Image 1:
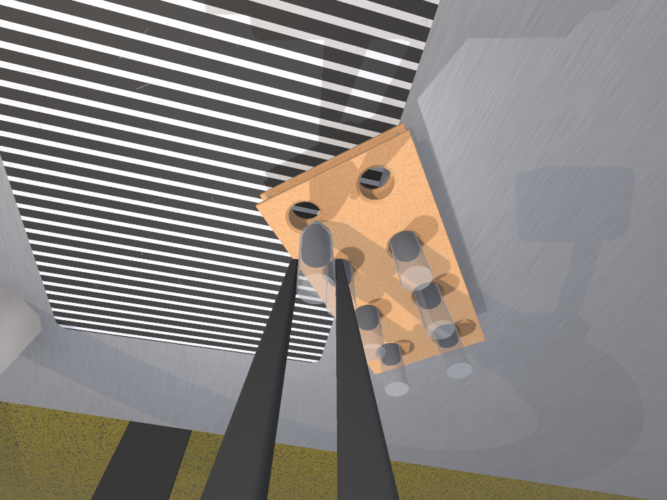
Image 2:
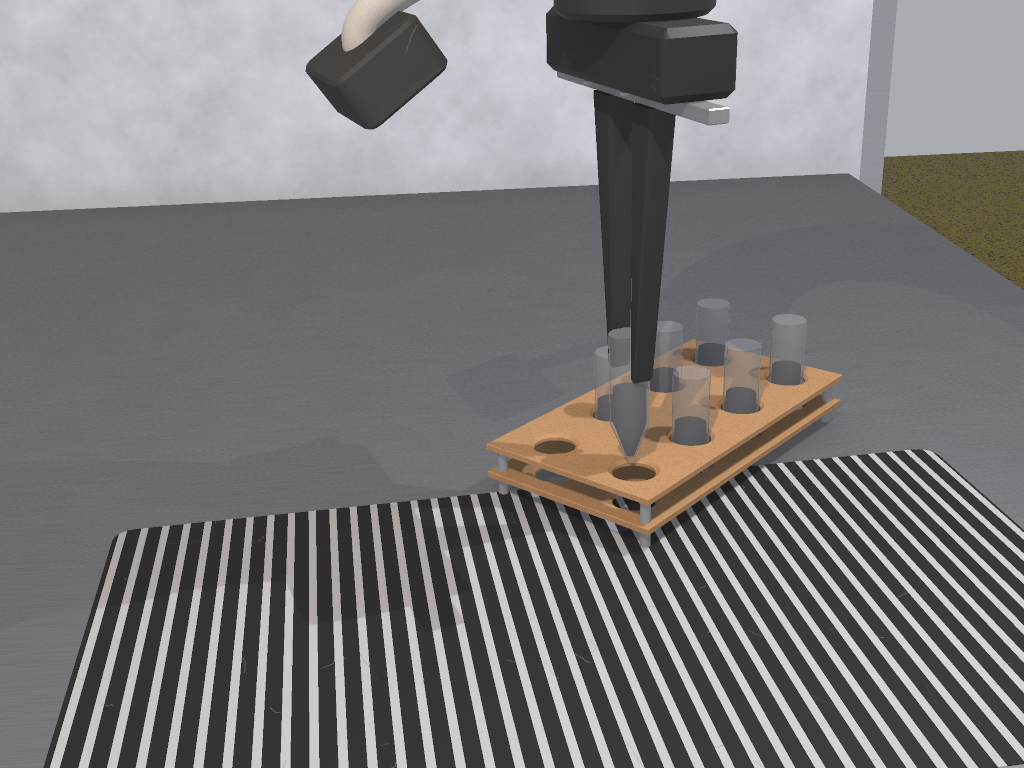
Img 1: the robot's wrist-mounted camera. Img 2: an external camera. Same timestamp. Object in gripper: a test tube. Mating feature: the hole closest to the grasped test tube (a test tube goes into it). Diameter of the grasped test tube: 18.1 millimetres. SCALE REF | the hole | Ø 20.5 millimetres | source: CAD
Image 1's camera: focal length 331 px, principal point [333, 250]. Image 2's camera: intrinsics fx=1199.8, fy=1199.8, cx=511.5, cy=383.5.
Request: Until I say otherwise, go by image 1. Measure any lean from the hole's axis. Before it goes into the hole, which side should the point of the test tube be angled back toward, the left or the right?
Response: It should be angled back toward the right.
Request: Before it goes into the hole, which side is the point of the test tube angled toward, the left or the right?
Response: It's angled toward the left.
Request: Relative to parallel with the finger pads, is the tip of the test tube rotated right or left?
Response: left
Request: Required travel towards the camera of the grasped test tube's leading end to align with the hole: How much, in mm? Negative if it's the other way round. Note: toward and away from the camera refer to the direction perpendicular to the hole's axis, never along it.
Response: +0.7
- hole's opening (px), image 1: [305, 218]
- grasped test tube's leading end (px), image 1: [315, 223]
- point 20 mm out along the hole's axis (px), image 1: [303, 235]
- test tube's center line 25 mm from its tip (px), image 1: [316, 246]
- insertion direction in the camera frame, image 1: [-0.01, -0.56, 0.83]
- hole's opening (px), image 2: [633, 469]
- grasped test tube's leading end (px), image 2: [630, 456]
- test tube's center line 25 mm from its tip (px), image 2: [629, 406]
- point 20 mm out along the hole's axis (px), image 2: [634, 430]
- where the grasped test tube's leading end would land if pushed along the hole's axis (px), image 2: [630, 463]
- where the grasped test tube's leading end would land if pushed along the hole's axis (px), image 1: [316, 220]
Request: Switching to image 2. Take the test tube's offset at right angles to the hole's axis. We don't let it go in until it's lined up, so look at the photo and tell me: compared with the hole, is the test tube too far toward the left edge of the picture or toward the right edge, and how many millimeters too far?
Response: Toward the left edge, 1.8 mm
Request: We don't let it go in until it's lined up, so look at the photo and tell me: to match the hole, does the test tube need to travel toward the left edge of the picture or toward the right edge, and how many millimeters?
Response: Toward the right edge, 1.8 mm
